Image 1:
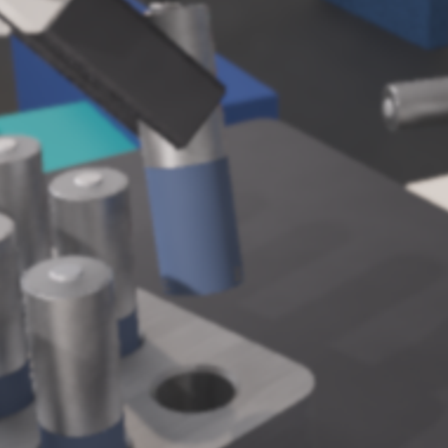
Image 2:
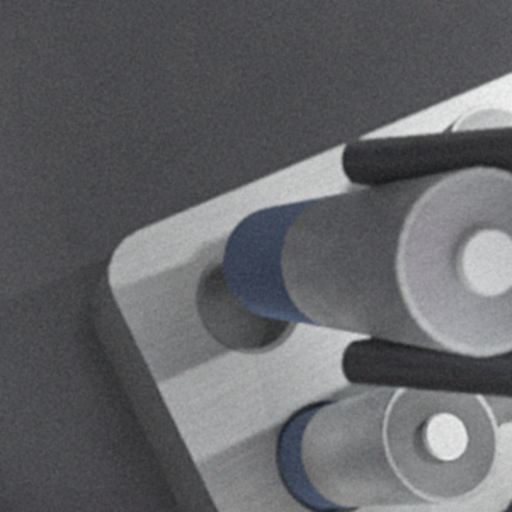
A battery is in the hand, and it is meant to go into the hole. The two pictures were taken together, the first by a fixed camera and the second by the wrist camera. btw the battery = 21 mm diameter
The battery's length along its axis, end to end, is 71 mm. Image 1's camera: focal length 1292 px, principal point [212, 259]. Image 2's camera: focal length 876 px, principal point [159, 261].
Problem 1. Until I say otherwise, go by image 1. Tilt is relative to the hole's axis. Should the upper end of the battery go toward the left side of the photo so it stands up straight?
No
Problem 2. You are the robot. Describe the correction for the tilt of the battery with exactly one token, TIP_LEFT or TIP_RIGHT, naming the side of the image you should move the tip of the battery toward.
TIP_LEFT
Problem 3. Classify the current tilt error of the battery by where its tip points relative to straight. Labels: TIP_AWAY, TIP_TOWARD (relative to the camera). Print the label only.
TIP_TOWARD
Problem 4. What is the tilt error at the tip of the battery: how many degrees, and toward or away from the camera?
15° toward the camera
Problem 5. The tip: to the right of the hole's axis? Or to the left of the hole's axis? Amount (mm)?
right, 3.6 mm
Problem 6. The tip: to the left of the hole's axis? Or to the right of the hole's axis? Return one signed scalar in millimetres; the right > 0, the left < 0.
+3.6
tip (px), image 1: [204, 286]
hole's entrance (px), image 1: [195, 388]
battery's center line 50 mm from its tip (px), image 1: [176, 91]
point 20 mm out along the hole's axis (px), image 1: [191, 322]
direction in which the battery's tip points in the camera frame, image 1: [0.13, 0.97, 0.20]
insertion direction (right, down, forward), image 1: [0.04, 0.89, 0.45]
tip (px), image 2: [275, 261]
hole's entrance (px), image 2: [248, 300]
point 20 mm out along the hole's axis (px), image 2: [277, 276]
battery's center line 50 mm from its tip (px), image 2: [399, 261]
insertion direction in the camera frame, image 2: [-0.20, 0.28, 0.94]
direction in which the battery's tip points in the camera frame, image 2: [-0.20, 0.00, 0.98]
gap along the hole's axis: 29.9 mm
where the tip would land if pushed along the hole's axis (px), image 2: [232, 299]
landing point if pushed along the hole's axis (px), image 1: [208, 385]
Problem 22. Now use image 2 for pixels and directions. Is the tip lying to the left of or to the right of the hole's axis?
left
